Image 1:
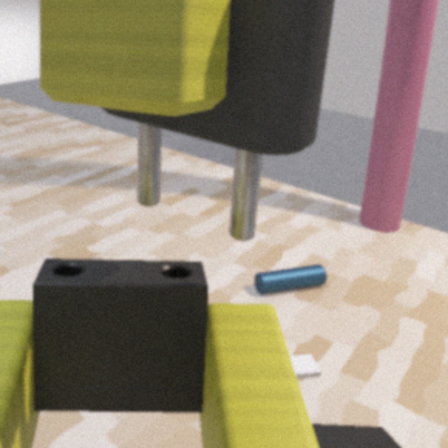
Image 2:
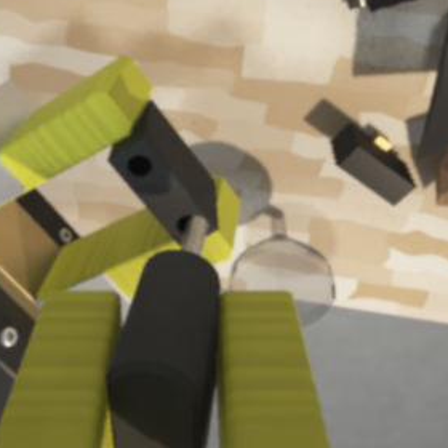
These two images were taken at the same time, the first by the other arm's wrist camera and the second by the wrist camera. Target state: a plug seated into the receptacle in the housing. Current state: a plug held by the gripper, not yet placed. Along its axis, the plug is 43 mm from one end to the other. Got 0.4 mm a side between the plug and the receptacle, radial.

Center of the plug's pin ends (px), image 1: [192, 218]
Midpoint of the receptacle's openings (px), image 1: [122, 270]
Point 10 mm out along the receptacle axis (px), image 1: [123, 216]
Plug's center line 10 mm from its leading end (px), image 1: [195, 166]
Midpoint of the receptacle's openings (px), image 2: [164, 197]
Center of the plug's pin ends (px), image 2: [197, 256]
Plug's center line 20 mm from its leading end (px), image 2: [181, 330]
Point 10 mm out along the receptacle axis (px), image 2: [162, 221]
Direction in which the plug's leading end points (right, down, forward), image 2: [0.16, -0.47, 0.87]
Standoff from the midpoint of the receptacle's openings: 9.5 mm
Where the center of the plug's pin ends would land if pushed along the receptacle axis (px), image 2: [197, 231]
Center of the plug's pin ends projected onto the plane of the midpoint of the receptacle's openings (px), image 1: [190, 269]

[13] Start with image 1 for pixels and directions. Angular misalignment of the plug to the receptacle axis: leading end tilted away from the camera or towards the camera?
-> Away

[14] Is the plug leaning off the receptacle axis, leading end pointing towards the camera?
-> No

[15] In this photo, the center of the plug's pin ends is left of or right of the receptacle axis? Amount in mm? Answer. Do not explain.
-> 12.0 mm right

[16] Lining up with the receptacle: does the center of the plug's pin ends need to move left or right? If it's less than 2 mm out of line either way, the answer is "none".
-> Left

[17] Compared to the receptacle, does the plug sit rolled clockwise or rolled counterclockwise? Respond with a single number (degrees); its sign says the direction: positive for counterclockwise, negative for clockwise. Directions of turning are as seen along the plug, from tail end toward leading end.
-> -35

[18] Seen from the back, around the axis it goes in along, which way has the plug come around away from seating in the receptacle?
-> Clockwise

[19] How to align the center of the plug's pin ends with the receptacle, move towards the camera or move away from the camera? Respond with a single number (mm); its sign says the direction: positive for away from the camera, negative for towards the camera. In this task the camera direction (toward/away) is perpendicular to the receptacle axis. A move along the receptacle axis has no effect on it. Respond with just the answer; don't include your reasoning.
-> -1.2

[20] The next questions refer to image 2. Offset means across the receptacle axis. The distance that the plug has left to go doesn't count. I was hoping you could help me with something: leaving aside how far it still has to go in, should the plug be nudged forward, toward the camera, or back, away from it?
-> forward

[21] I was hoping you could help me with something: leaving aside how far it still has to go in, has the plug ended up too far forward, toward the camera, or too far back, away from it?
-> back
